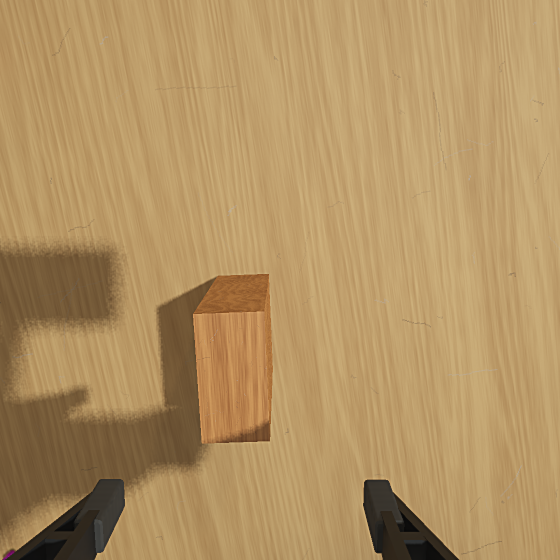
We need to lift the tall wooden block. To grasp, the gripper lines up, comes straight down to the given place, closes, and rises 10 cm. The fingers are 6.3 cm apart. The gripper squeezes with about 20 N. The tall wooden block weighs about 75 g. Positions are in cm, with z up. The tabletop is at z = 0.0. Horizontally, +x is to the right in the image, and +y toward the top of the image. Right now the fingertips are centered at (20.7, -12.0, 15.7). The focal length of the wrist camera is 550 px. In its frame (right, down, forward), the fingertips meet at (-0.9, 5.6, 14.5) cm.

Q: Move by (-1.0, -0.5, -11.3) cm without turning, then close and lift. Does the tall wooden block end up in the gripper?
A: Yes.

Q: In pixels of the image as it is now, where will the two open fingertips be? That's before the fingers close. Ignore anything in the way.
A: (171, 367) and (306, 368)
